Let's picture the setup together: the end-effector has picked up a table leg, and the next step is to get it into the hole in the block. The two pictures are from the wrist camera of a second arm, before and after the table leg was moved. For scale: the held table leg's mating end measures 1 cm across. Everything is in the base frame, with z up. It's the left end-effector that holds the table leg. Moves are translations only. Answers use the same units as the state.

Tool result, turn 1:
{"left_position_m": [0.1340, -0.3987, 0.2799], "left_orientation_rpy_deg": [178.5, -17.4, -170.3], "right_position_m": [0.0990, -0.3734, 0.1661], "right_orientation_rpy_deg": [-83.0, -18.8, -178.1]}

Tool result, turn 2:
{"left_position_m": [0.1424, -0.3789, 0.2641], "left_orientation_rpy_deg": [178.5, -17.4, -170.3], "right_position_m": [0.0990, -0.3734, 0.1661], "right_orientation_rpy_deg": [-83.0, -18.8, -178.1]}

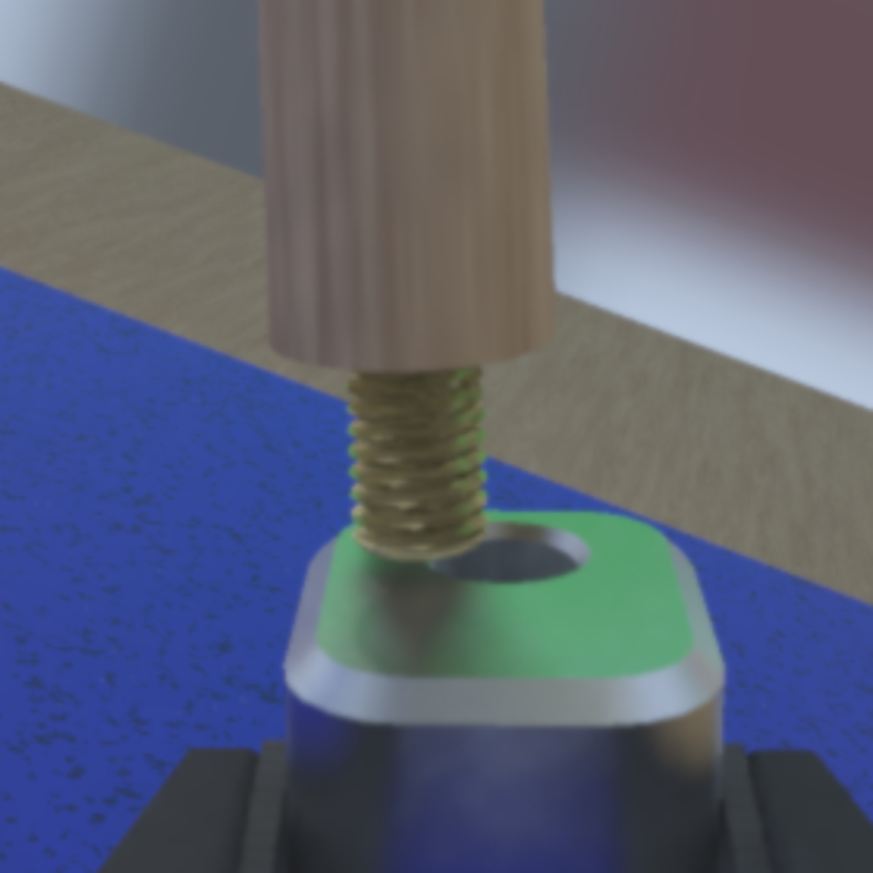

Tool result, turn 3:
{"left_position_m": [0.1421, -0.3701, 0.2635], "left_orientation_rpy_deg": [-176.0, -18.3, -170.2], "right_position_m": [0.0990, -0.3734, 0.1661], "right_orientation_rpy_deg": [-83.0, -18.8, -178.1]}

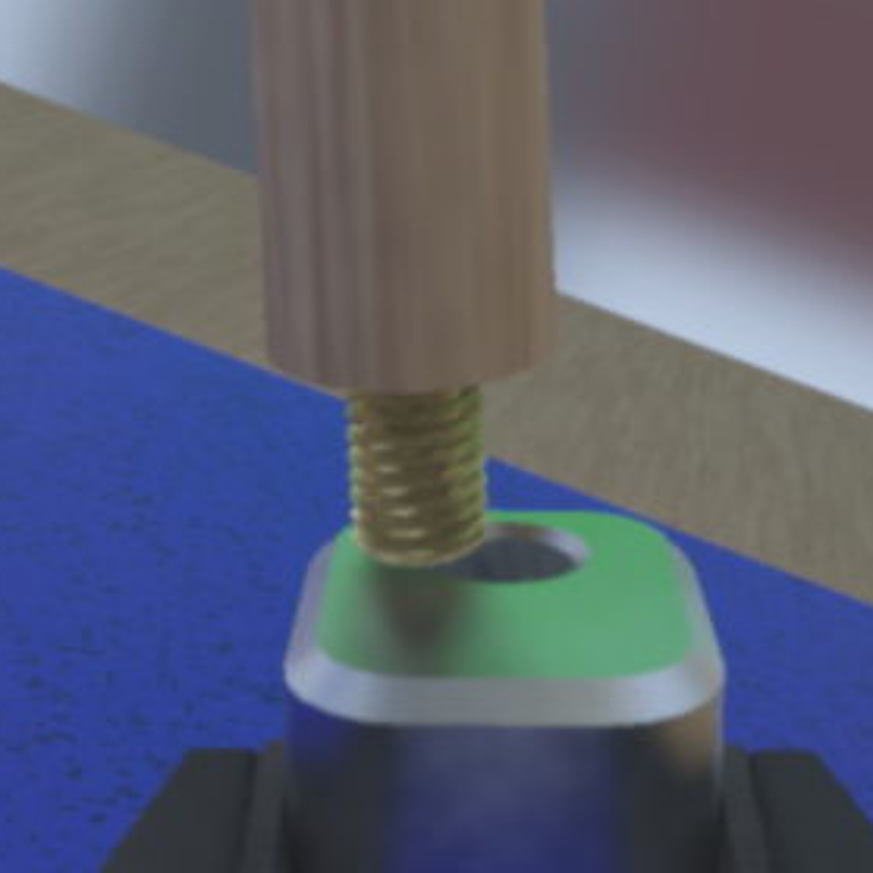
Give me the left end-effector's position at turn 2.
[0.1424, -0.3789, 0.2641]
